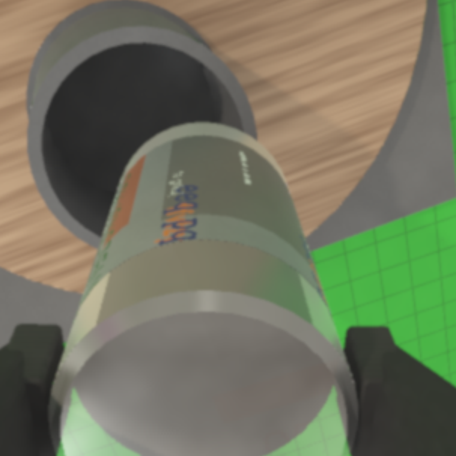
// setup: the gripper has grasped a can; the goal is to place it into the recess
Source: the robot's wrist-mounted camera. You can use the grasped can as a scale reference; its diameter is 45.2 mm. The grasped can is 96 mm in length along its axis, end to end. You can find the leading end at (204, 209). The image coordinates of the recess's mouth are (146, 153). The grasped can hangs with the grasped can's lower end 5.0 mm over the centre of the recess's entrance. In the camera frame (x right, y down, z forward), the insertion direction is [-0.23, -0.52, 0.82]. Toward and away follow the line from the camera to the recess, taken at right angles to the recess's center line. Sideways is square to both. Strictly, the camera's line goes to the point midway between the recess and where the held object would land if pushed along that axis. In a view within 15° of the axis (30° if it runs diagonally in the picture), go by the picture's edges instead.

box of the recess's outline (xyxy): [41, 43, 244, 247]
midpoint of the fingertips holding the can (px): (205, 364)
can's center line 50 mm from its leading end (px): (205, 294)
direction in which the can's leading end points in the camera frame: [-0.06, -0.54, 0.84]
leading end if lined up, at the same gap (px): (148, 158)
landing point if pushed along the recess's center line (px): (201, 203)

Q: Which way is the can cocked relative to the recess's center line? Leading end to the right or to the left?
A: right

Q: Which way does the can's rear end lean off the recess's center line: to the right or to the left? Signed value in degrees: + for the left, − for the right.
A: 9.1

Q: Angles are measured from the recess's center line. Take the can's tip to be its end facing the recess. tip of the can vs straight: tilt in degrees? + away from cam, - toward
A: +3.6°

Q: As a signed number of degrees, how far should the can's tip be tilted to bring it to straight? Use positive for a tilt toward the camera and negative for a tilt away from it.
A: +3.6°

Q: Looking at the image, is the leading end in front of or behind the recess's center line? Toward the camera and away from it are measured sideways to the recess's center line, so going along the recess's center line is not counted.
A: behind
